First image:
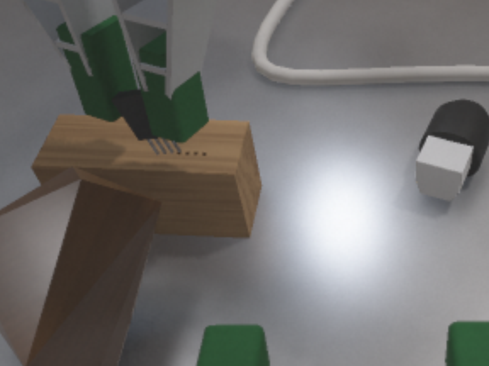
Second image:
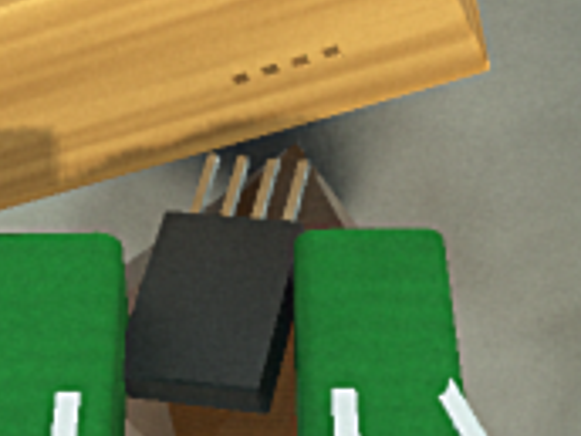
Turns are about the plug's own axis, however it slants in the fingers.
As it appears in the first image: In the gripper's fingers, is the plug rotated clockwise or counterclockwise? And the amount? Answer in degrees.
counterclockwise, 13°
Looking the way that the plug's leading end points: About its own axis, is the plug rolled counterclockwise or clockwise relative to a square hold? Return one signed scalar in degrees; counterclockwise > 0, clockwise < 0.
+13
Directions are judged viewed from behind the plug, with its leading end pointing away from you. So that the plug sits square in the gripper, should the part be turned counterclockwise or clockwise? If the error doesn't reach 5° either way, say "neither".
clockwise
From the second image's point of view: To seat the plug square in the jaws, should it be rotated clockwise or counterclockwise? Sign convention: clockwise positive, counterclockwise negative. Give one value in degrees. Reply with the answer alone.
+13
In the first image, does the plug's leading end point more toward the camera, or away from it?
away
